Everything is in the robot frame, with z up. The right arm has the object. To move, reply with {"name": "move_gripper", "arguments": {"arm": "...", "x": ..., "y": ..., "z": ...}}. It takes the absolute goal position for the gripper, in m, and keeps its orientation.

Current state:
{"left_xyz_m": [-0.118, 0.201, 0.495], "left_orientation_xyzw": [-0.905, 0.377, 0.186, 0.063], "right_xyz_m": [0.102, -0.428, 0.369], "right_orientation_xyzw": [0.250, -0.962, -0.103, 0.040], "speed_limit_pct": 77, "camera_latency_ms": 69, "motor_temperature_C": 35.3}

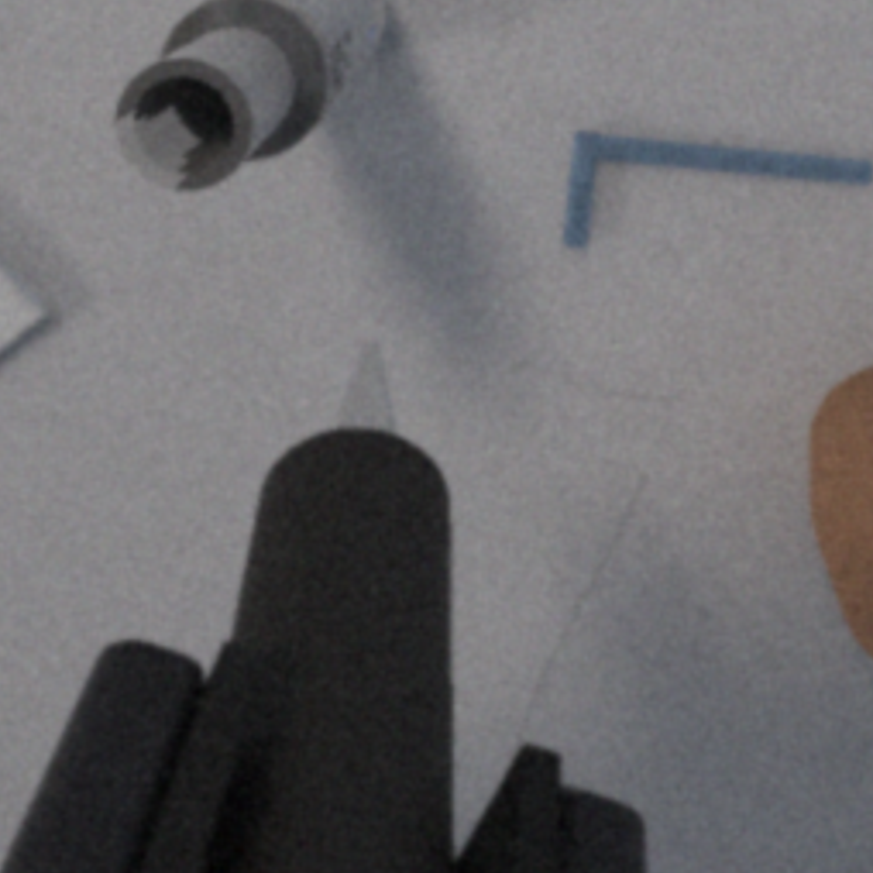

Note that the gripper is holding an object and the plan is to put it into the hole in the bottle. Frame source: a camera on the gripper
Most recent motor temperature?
35.3 C
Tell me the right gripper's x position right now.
0.102 m
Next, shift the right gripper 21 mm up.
{"name": "move_gripper", "arguments": {"arm": "right", "x": 0.102, "y": -0.428, "z": 0.390}}
